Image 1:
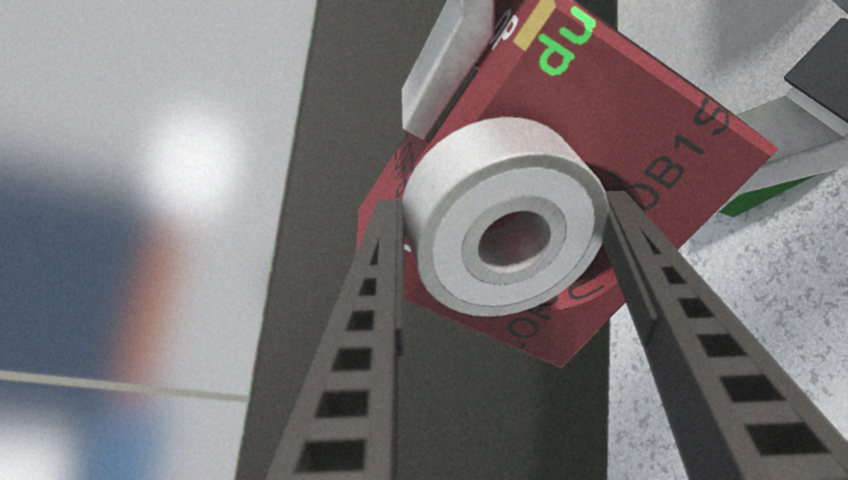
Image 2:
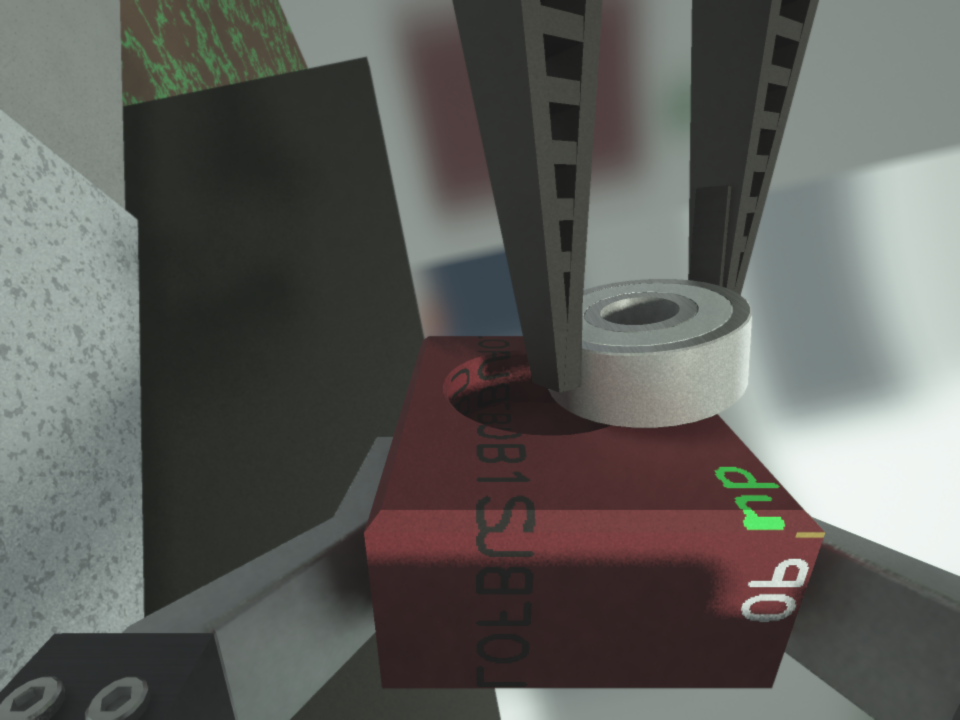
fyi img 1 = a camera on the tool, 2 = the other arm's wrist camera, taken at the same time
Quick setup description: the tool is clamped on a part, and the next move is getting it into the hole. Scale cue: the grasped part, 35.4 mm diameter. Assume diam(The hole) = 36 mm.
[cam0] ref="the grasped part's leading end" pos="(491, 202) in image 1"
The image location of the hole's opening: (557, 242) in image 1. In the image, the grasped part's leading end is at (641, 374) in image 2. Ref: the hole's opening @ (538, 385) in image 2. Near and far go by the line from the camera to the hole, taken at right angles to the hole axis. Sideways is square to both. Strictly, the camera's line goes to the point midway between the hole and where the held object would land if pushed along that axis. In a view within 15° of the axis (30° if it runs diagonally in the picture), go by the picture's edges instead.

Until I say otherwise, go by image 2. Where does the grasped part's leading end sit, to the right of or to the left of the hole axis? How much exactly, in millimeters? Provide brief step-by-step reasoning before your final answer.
Leading end at (641, 374), hole at (538, 385)
Gap along the axis ≈ 3.2 mm
Pushed straight in, it lands at (639, 390)
Its miss has a component of 101.0 px right
Scale that way ≈ 5.29 px/mm
Offset = 101.0 / 5.29 = 19.1 mm
=> Right, 19.1 mm

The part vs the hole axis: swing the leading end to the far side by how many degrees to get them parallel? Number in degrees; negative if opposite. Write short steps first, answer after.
Leading end at (641, 374)
10 mm back along its center line: (639, 325)
If it were straight, that would be at (648, 324)
The difference has a component of 1.4 px to the near side
At about 1.76 px/mm, that's 1.4 / 1.76 = 0.8 mm
Its back end leans asin(0.8 / 10) = 5° that way, so its leading end points to the far side
=> -5

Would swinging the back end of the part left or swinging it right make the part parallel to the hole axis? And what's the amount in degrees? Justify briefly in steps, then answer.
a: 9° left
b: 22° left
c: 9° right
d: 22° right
Leading end at (641, 374)
10 mm back along its center line: (639, 325)
If it were straight, that would be at (648, 324)
The difference has a component of 9.0 px left
At about 5.78 px/mm, that's 9.0 / 5.78 = 1.6 mm
Its back end leans asin(1.6 / 10) = 9° that way, so its leading end points right
=> c
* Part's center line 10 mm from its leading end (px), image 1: (508, 232)
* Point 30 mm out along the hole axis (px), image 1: (601, 341)
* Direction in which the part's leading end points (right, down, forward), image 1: [-0.22, -0.59, 0.78]
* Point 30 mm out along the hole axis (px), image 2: (546, 228)
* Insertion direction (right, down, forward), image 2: [0.00, 0.92, 0.39]
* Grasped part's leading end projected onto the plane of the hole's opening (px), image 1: (489, 194)

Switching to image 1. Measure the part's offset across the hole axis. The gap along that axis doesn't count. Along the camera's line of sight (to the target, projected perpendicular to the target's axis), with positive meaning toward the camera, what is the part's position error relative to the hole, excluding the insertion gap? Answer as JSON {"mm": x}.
{"mm": 16.7}
